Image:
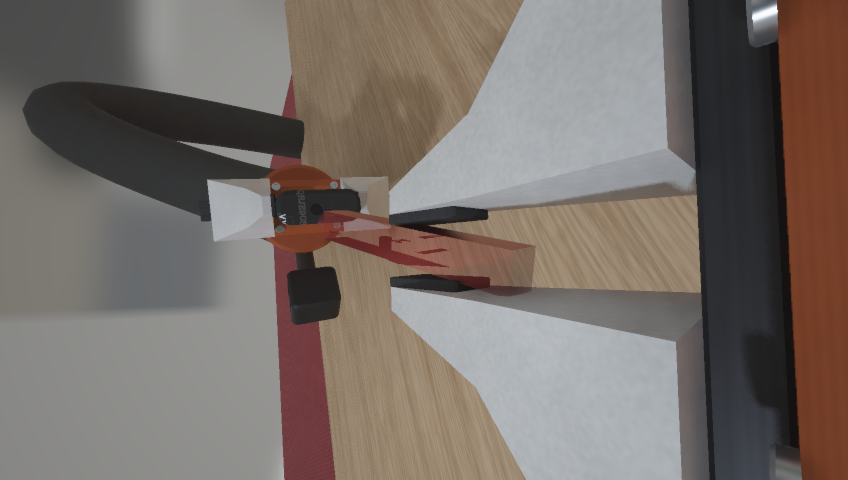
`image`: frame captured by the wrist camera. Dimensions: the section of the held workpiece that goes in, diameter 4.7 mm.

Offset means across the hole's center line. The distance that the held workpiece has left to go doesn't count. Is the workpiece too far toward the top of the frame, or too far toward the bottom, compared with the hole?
Too far toward the bottom

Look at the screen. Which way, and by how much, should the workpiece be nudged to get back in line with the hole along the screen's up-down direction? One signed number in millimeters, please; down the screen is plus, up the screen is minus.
-5 mm

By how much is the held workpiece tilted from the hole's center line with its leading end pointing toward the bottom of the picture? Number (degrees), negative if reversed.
-7

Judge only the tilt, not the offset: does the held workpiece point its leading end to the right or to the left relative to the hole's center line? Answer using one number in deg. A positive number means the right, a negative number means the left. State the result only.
-20

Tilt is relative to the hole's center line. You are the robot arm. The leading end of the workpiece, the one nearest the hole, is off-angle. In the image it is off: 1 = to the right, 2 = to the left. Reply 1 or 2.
2

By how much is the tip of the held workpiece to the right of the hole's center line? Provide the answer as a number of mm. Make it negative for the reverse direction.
-4

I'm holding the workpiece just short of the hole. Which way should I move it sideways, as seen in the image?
Right.

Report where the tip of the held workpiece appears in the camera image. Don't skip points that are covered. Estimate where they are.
(326, 221)

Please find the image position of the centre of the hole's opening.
(317, 209)

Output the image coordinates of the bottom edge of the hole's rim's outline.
(317, 215)

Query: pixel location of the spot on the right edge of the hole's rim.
(323, 209)

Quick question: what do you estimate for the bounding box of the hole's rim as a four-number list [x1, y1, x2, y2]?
[310, 203, 323, 215]

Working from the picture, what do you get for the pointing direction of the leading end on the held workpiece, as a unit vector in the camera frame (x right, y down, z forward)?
[-0.68, -0.16, 0.71]

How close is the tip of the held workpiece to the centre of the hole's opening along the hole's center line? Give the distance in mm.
Can't tell exactly when looking along the axis: roughly 54 to 71 mm. A side view would settle it.

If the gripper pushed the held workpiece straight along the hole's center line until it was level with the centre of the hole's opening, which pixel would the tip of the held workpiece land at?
(308, 220)

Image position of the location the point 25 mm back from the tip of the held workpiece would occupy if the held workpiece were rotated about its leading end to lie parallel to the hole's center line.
(341, 223)
